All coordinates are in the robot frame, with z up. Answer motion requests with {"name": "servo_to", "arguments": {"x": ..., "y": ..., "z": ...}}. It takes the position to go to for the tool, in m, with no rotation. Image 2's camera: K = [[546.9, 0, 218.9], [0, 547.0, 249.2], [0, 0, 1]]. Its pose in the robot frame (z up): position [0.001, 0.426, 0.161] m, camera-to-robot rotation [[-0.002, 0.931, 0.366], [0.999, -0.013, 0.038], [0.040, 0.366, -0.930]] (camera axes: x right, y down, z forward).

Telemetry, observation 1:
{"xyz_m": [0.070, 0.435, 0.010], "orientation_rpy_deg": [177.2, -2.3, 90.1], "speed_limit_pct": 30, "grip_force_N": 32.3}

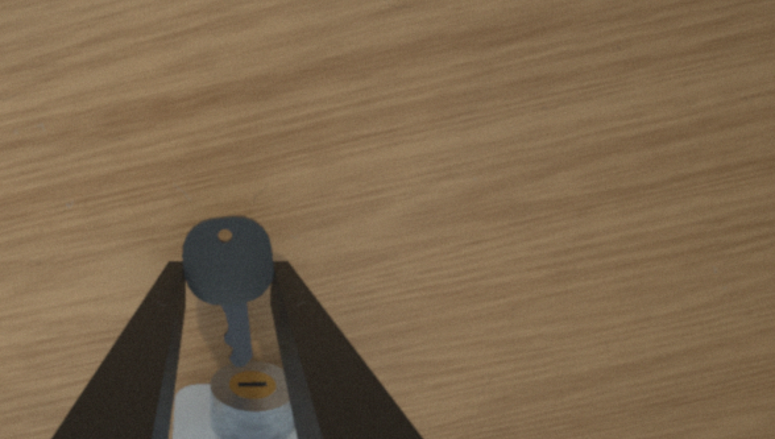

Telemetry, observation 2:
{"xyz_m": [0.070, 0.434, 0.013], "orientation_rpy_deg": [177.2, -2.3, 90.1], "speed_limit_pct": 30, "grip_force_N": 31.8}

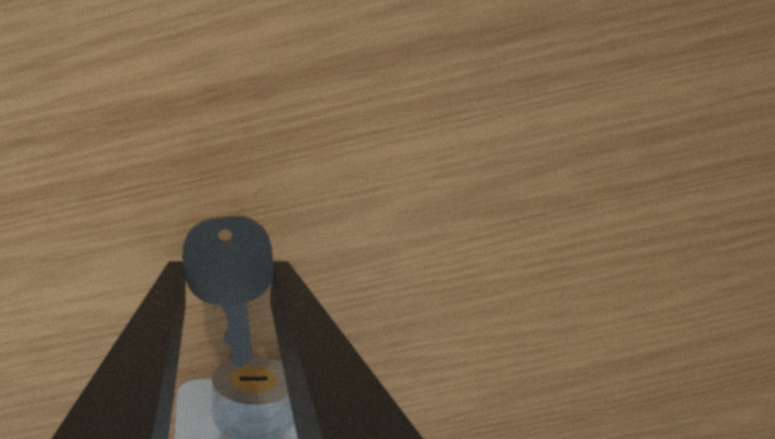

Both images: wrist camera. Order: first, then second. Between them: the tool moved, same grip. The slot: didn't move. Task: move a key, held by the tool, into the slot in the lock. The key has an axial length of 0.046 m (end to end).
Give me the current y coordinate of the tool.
0.434
